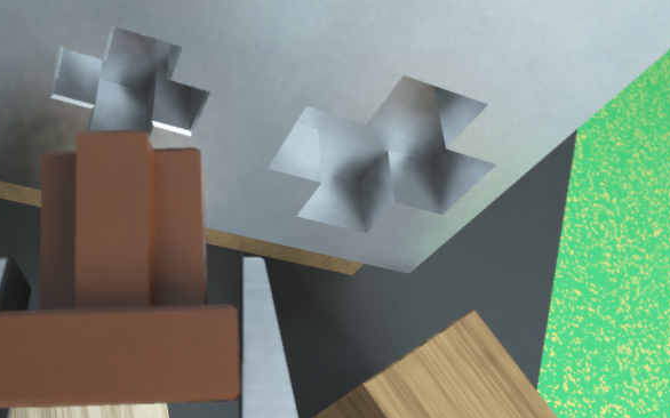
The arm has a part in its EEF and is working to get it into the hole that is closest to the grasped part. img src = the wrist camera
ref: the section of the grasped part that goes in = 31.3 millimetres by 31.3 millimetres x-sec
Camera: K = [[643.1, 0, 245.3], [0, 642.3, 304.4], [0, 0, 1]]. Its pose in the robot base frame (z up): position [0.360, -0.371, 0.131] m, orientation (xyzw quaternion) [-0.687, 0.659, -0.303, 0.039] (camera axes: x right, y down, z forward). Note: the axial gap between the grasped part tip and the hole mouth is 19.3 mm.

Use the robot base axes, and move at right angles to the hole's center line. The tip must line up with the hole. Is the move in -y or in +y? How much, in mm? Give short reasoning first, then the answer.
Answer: Move right ≈ -0.9 mm, along [-0.06, -0.99, 0.13]
Move away from the camera ≈ 0.6 mm, along [-0.01, -0.13, -0.99]
y: -0.9 × -0.99 + 0.6 × -0.13 = 0.8 mm
So: +y, 0.8 mm
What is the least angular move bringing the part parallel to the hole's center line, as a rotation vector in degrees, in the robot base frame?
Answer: [1, 18, -9]
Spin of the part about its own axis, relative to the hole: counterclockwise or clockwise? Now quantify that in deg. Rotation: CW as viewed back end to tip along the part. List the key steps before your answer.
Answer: Across its tip, its midline runs from x=57, y=161 to x=196, y=157
Matched to the hole, that would run from x=54, y=151 to x=193, y=166
So it's rolled about 21° counterclockwise
So: Counterclockwise, 21 degrees
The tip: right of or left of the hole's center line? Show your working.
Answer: Tip at x=127, y=159, hole at x=130, y=94
Gap along the axis ≈ 19.3 mm
Pushed straight in, it lands at x=134, y=93
Its miss has a component of 4.4 px right
Scale that way ≈ 4.6 px/mm
Offset = 4.4 / 4.6 = 1.0 mm
So: Right
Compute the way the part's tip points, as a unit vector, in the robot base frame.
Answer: [0.95, 0.10, 0.31]
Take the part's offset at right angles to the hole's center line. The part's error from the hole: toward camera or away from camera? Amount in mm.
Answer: Toward camera, 0.6 mm.
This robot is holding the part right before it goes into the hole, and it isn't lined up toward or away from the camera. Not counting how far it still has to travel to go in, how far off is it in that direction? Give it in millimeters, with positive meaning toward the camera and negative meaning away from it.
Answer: +0.6 mm
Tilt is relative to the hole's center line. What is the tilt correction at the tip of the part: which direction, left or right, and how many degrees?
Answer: Right, 7°
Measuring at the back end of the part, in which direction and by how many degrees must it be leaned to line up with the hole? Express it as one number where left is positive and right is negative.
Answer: +7°
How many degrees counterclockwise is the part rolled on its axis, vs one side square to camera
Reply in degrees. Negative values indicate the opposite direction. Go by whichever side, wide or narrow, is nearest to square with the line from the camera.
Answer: 10
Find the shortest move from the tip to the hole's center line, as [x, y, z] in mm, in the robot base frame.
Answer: [0.0, 0.9, -0.7]
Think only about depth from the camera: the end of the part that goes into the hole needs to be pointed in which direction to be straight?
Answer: Away from the camera
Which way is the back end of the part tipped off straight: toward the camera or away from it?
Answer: The back end is tipped away from the camera.
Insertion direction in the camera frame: [0.00, -0.87, 0.49]
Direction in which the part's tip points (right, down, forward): [-0.03, -0.99, 0.16]
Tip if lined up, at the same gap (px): x=122, y=160
